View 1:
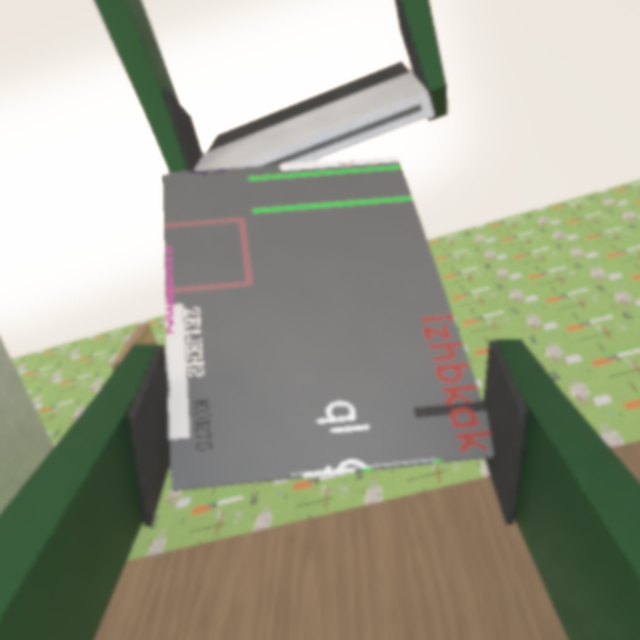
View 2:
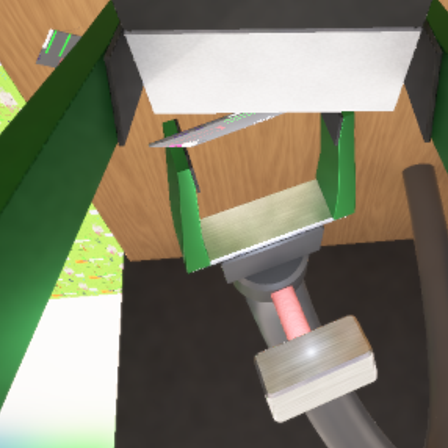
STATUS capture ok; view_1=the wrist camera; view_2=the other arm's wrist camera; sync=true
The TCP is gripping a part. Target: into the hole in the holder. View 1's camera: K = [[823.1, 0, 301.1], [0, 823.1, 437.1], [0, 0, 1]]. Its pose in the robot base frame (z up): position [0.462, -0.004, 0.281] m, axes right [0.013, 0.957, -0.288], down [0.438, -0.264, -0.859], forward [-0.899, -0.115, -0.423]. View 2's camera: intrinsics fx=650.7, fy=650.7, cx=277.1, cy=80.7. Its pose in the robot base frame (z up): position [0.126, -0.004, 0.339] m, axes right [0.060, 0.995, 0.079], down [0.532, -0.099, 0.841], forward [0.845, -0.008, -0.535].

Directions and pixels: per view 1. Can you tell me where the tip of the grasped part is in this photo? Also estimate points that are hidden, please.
(280, 165)
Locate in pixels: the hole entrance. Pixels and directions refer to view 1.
(306, 151)
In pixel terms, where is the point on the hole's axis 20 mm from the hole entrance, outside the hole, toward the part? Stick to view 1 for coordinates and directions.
(304, 170)
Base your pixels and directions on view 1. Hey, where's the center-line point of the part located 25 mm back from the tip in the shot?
(293, 235)
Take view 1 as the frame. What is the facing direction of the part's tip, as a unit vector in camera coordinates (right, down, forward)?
[-0.12, -0.78, 0.61]
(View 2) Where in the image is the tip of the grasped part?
(249, 108)
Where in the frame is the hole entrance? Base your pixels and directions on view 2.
(274, 101)
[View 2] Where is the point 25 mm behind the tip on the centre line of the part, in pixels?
(253, 113)
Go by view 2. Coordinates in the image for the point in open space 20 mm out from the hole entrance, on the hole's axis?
(274, 135)
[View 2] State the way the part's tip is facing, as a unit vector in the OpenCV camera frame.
[0.00, -0.10, -1.00]
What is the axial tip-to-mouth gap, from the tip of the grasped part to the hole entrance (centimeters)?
0.39
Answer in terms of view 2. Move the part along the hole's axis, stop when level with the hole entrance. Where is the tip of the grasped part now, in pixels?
(249, 101)
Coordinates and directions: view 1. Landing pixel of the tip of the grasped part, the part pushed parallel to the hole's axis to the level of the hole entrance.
(281, 161)
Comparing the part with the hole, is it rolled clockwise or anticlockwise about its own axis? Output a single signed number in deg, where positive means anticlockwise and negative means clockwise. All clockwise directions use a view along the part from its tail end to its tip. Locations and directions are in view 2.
-19
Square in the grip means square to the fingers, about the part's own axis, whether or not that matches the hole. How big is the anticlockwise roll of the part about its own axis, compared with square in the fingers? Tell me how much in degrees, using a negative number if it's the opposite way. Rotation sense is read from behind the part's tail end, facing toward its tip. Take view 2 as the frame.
-2
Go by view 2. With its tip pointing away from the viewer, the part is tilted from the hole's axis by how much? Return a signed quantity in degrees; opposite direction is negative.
-23
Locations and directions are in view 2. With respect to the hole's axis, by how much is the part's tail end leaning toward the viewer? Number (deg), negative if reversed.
-23
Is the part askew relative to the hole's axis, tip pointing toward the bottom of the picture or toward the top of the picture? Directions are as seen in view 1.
Up
